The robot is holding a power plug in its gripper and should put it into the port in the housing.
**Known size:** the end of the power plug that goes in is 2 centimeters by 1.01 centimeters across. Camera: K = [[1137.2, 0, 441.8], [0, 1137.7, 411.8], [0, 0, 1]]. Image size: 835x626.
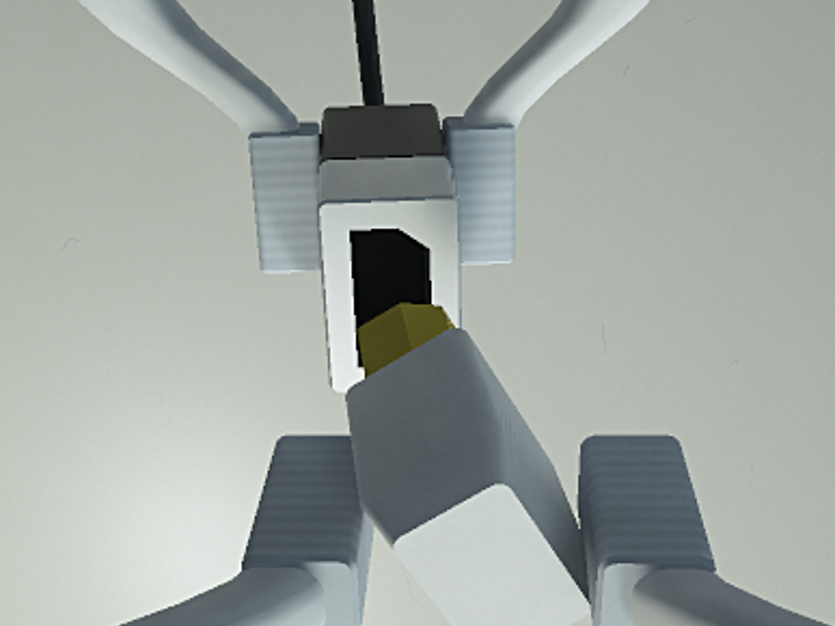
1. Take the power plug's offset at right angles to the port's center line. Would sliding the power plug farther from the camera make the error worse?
Yes
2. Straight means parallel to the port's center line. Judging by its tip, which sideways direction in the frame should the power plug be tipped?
Right
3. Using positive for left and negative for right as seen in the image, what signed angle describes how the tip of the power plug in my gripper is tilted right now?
3.9°
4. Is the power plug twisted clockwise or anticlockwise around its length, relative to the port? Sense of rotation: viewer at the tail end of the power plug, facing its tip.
Anticlockwise
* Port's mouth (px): [392, 299]
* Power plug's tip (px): [433, 368]
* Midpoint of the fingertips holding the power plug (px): [477, 474]
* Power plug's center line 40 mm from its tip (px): [491, 566]
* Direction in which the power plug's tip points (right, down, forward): [-0.14, -0.50, 0.86]
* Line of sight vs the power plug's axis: 28.9 degrees
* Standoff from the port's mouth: 17.1 mm
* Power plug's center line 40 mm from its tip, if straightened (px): [462, 570]
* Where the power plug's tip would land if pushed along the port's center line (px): [425, 308]
